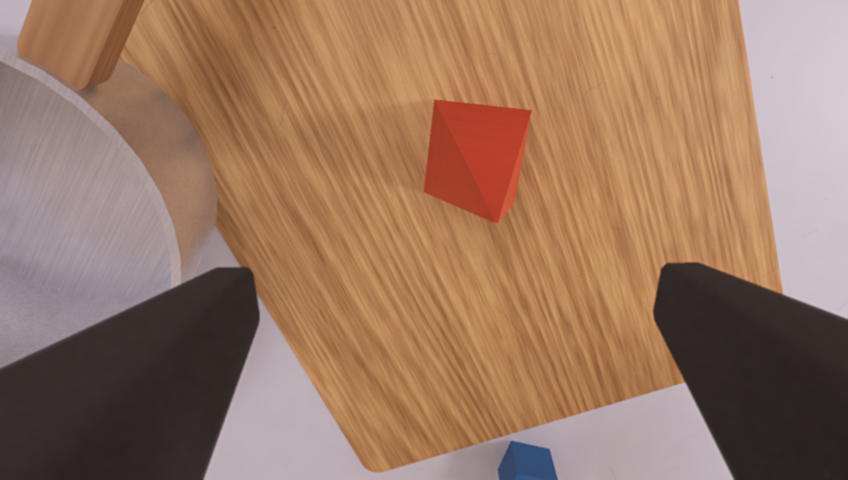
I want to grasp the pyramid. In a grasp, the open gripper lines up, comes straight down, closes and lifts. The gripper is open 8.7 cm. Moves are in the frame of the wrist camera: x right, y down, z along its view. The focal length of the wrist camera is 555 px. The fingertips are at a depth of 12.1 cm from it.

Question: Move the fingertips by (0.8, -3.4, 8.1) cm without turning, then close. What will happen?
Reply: It's held firmly, and lifts cleanly.
